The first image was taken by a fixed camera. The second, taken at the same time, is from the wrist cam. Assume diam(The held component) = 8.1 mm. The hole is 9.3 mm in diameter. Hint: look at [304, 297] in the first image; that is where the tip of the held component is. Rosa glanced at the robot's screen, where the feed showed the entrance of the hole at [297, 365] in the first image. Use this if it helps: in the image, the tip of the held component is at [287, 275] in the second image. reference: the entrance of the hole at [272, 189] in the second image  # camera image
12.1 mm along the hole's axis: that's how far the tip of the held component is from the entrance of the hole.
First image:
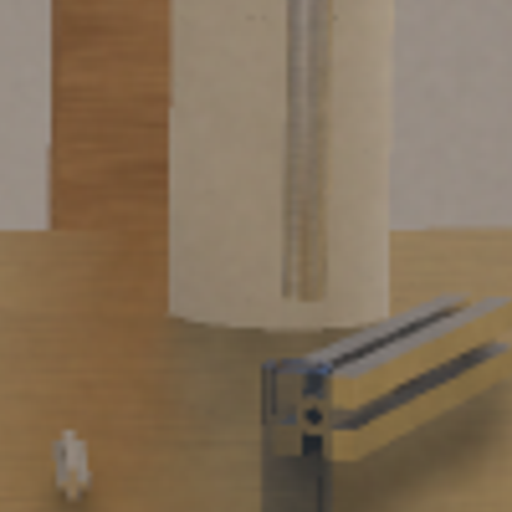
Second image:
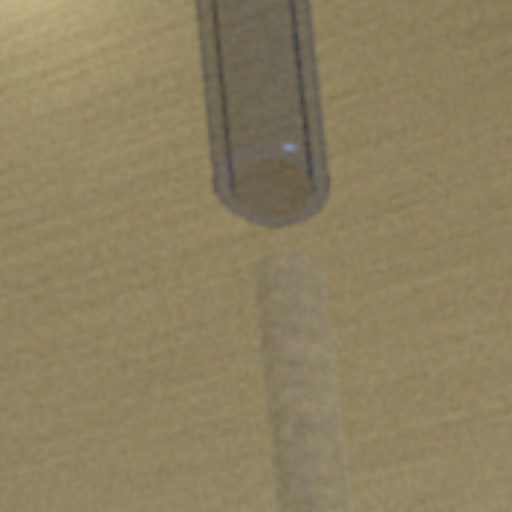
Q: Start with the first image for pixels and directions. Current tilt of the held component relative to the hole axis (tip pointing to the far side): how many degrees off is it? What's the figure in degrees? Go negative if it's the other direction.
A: 0

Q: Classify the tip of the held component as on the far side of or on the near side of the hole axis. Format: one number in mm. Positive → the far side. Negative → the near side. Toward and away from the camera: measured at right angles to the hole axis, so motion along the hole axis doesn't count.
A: 1.9
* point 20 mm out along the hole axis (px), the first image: [298, 255]
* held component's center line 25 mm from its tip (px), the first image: [307, 160]
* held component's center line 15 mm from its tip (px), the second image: [302, 403]
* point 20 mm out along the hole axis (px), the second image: [289, 354]
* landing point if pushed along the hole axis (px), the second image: [277, 175]
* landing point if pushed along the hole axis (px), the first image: [303, 363]

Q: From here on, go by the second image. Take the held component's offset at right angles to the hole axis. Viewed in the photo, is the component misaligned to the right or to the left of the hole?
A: Right

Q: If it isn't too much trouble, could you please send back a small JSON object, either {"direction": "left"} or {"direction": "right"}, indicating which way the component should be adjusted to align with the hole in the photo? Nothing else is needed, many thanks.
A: {"direction": "left"}
